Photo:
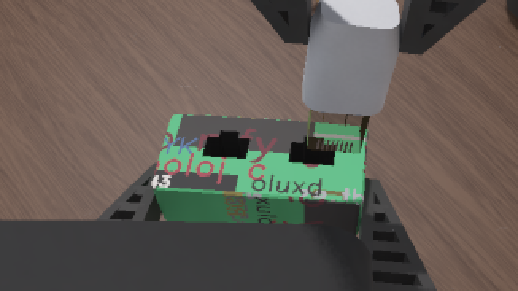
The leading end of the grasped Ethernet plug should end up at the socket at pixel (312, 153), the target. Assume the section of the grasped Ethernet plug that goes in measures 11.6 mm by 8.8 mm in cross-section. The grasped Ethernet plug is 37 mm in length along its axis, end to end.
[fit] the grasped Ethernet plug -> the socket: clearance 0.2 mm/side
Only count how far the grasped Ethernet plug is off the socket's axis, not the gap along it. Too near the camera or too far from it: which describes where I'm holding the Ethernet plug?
Too near the camera.
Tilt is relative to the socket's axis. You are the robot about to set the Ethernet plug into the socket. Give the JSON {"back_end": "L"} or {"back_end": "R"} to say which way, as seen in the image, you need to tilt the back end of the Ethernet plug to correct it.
{"back_end": "L"}
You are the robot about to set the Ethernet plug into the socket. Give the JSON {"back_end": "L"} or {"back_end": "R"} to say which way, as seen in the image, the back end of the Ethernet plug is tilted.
{"back_end": "R"}
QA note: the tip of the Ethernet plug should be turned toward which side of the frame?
Right
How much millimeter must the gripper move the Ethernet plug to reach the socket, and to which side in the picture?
5 mm to the left
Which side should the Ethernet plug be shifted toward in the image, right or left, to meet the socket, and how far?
Left, 5 mm
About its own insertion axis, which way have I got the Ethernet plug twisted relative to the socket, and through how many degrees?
Counterclockwise, through 4 degrees.
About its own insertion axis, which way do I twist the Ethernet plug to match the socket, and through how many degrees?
Clockwise, through 4 degrees.
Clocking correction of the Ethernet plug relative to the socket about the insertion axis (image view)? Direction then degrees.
CW 4 deg
